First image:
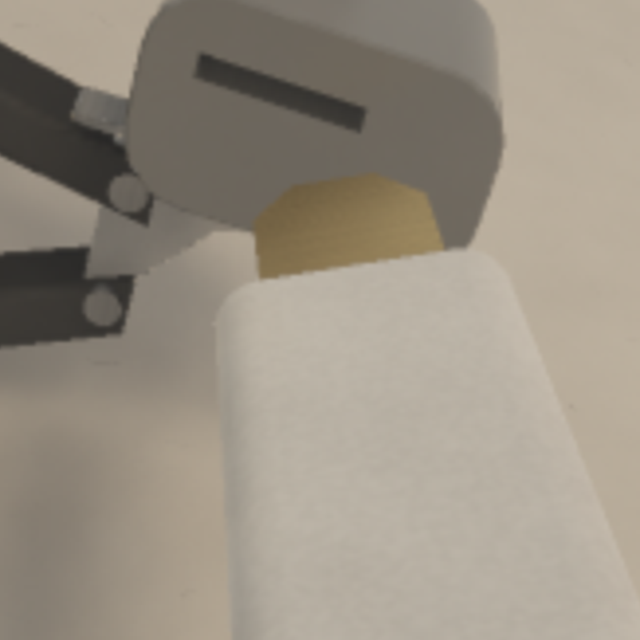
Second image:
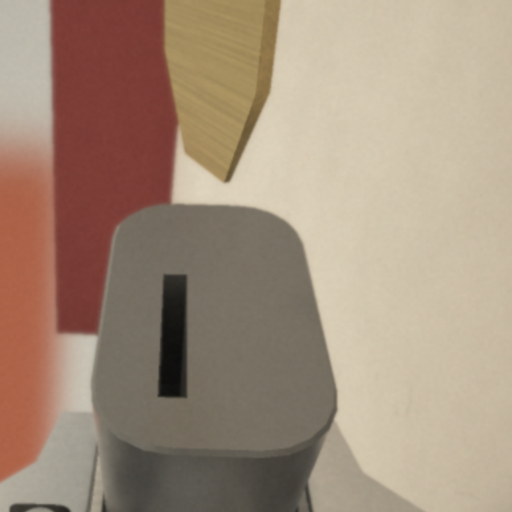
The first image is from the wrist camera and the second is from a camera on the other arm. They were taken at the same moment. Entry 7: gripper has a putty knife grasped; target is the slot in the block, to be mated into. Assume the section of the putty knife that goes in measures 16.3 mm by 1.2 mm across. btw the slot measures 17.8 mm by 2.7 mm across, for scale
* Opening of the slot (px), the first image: [280, 93]
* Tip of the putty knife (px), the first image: [333, 182]
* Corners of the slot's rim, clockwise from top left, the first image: [199, 52], [367, 108], [360, 133], [193, 77]
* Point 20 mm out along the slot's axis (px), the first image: [261, 156]
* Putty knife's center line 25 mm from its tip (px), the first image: [356, 288]
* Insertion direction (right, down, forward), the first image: [0.01, -0.58, 0.82]
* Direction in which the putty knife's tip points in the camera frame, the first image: [-0.13, -0.59, 0.79]
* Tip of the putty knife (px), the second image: [206, 167]
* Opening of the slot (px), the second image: [174, 329]
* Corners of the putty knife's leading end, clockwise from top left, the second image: [184, 153], [190, 152], [229, 182], [223, 183]
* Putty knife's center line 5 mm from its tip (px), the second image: [209, 108]
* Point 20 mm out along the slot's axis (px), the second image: [182, 135]
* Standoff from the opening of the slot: 13.7 mm
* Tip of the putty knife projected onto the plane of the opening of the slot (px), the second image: [196, 284]
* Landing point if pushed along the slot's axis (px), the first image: [341, 137]
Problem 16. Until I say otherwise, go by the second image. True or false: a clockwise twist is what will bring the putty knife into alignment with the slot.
True
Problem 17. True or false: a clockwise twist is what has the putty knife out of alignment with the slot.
False
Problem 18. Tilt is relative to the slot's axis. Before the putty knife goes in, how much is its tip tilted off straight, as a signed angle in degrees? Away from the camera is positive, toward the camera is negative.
-8.1°
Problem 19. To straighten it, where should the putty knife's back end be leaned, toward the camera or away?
It should be leaned toward the camera.
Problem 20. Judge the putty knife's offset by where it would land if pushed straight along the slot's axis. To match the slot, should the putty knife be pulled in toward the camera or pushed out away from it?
Pulled in
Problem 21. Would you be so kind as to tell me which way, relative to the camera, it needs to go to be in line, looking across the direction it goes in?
Toward the camera
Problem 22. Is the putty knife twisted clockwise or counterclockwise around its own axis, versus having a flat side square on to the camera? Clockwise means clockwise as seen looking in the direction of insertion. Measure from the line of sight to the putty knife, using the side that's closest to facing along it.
Counterclockwise
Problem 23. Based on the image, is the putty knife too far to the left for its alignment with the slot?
No
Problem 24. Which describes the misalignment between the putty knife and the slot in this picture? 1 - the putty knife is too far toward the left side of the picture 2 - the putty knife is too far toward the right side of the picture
2
